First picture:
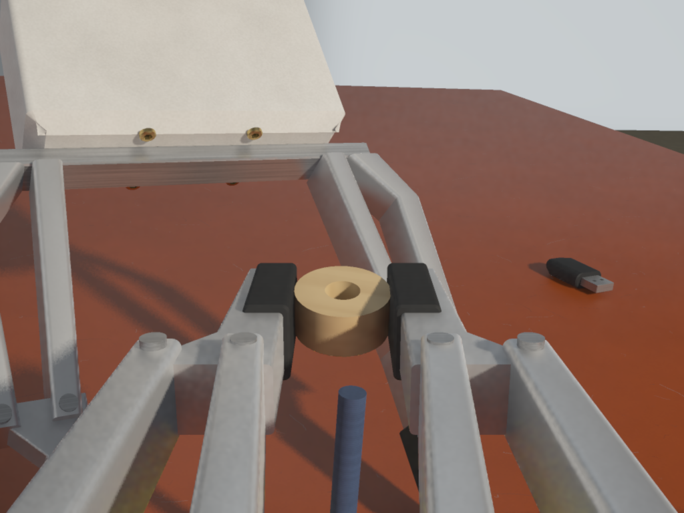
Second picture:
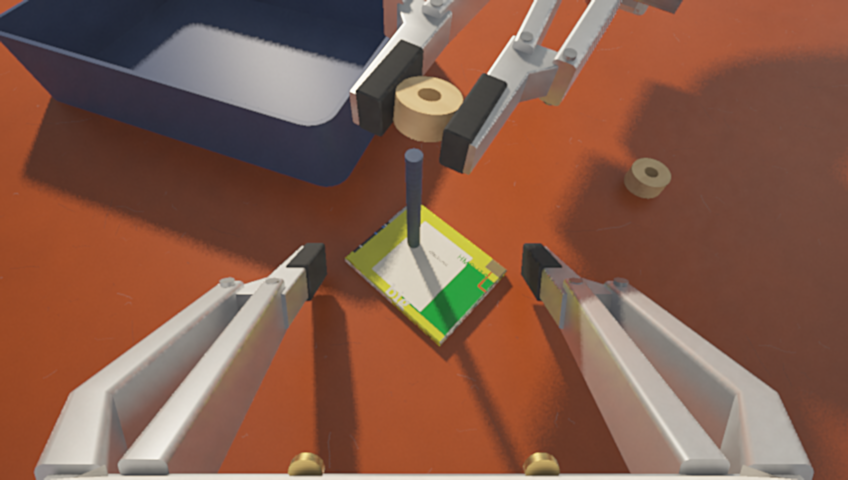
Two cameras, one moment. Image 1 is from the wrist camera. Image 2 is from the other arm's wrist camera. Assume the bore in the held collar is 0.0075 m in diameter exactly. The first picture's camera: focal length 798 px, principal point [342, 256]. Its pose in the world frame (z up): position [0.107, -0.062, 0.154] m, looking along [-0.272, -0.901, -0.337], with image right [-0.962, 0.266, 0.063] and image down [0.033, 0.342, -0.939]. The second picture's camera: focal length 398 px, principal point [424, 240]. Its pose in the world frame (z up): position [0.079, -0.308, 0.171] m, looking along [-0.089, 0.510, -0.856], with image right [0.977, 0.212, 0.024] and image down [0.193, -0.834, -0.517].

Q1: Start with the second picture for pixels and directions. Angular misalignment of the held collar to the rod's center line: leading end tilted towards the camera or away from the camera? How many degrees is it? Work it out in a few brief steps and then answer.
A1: Leading end at [425, 122]
10 mm back along its center line: [429, 94]
If it were straight, that would be at [426, 96]
The difference has a component of 2.9 px away from the camera
At about 2.23 px/mm, that's 2.9 / 2.23 = 1.3 mm
Its tail end leans asin(1.3 / 10) = 7° that way, so its leading end points towards the camera
Final answer: Towards, 7 degrees
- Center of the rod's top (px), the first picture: [352, 392]
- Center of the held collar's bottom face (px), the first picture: [341, 329]
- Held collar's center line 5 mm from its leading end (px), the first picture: [342, 310]
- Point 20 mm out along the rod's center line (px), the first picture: [358, 310]
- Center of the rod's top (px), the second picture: [414, 155]
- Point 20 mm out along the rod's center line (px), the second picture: [414, 110]
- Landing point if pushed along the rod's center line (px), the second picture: [424, 156]
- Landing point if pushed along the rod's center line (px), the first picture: [337, 393]
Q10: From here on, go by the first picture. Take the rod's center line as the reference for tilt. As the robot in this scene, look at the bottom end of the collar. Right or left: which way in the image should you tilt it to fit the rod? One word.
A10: left
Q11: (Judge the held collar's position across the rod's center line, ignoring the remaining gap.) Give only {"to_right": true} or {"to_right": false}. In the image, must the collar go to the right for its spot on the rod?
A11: {"to_right": true}
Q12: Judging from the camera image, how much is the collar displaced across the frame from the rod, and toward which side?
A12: 3.4 mm toward the left
